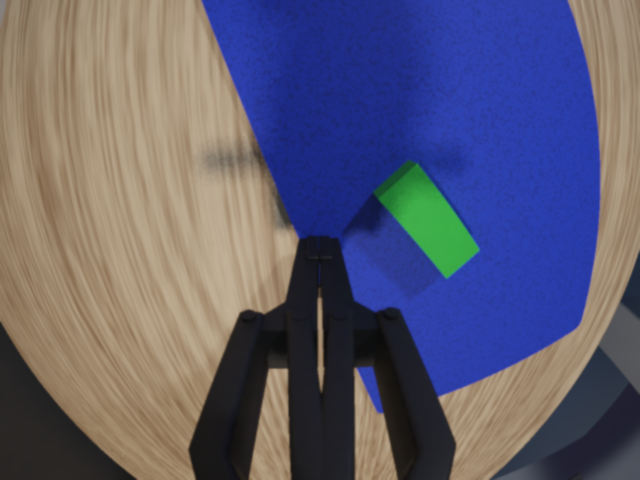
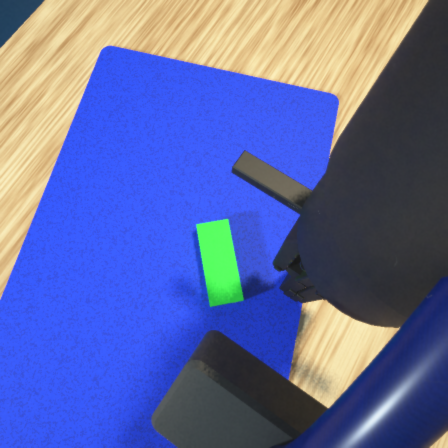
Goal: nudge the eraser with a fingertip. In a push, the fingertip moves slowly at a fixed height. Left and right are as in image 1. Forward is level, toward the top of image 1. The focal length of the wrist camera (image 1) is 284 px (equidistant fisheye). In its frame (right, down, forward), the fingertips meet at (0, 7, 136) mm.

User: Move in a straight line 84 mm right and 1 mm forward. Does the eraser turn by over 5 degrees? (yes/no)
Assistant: yes

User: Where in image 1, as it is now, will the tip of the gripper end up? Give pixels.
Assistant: (475, 251)

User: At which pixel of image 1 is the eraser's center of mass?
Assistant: (430, 221)

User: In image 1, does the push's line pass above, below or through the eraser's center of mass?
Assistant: Below it

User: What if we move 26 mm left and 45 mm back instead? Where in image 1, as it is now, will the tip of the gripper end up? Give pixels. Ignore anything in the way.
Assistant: (273, 326)
